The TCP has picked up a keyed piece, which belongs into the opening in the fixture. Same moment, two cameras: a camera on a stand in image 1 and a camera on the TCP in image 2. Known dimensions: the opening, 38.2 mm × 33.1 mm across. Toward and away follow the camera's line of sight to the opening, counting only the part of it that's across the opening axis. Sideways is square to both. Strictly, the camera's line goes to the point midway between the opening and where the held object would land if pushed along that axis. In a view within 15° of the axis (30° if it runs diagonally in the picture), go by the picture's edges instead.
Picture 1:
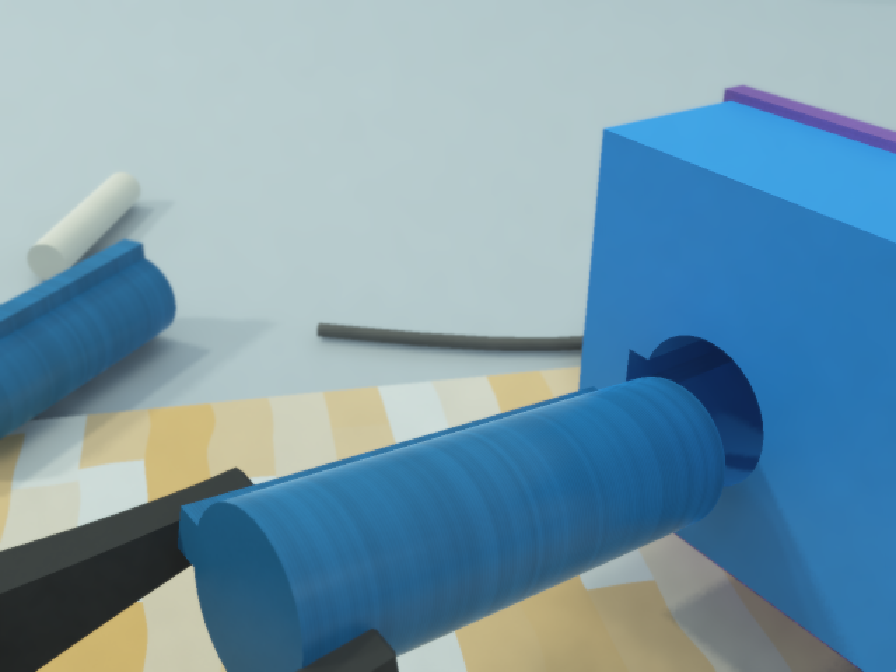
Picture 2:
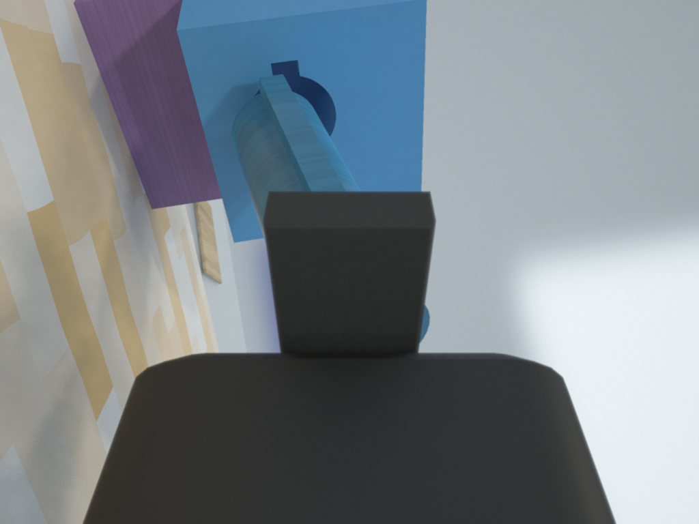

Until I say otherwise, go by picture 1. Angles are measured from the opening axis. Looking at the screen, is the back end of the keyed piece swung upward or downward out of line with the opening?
upward

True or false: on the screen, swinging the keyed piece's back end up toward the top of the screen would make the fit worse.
True

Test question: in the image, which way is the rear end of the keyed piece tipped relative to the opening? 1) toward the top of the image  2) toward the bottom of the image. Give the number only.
1

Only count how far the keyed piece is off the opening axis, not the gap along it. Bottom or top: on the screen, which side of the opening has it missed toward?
bottom

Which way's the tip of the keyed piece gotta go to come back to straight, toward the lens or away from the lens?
Toward

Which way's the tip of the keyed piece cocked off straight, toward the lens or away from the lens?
Away

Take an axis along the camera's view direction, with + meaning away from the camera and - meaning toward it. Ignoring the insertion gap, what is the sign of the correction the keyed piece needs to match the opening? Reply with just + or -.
-

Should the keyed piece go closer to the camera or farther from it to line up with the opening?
Closer

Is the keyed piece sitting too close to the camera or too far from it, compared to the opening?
Too far

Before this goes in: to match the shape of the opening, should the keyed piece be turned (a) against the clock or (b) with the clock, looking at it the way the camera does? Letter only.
a

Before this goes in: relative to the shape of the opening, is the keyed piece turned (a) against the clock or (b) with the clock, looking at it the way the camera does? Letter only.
b

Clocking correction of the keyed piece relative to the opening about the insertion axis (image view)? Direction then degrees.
CCW 4 deg
